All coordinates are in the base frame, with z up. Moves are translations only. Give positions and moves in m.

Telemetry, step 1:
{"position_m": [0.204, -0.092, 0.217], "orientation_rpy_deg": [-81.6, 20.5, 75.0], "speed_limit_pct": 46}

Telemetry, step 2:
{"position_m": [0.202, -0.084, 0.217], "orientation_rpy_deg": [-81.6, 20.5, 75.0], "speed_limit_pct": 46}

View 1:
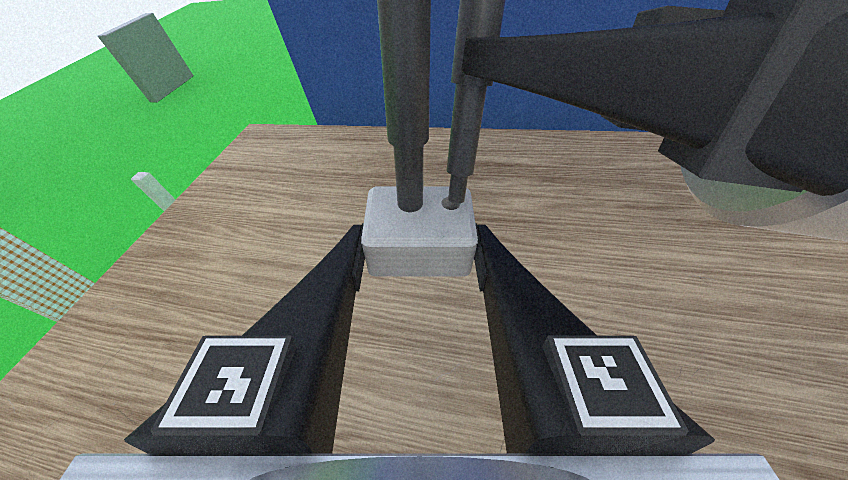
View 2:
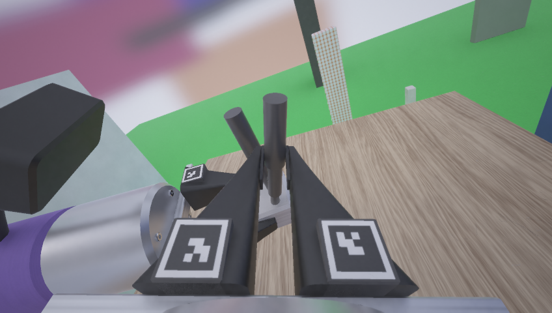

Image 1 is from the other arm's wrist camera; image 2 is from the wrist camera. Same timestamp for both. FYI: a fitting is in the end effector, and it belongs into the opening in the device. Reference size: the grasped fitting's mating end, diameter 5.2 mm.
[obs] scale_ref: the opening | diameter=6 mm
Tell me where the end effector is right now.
[0.202, -0.084, 0.217]

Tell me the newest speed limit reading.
46%

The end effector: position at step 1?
[0.204, -0.092, 0.217]
